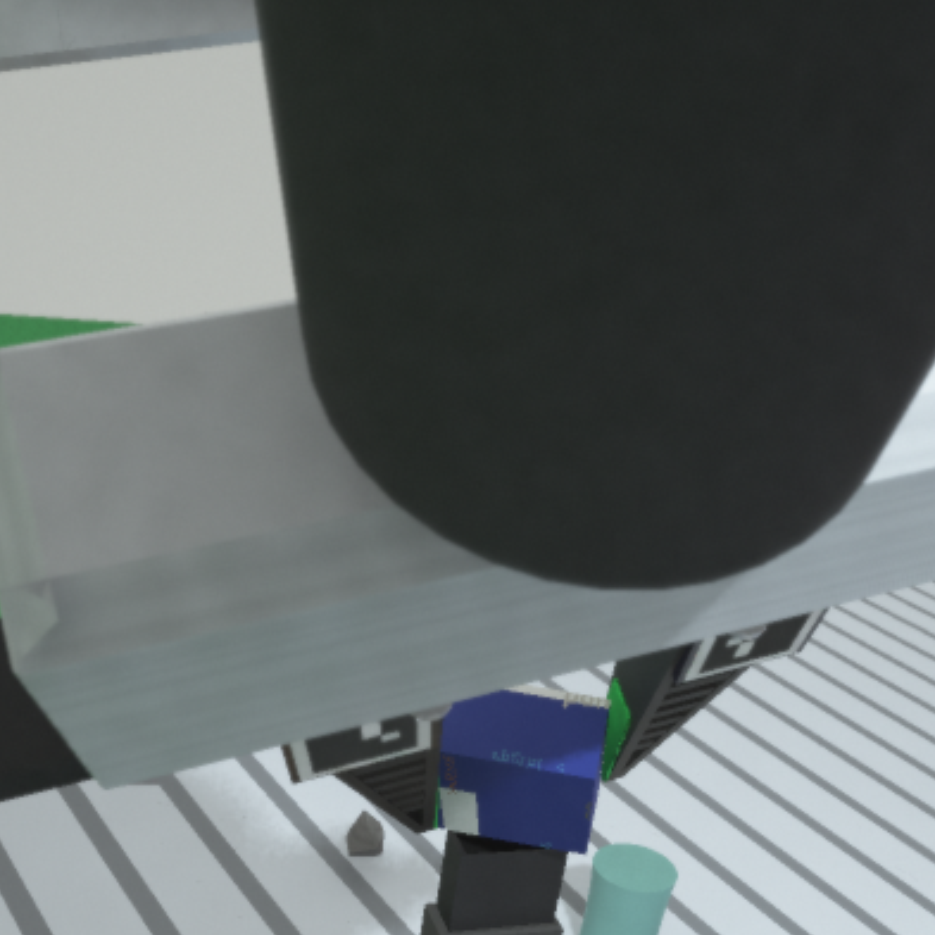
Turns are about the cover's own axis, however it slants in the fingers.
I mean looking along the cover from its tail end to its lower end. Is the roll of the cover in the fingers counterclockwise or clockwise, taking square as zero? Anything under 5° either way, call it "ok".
Clockwise
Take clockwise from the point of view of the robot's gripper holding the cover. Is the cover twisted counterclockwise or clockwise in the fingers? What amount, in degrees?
Clockwise, 30°
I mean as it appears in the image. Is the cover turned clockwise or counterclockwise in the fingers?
Clockwise
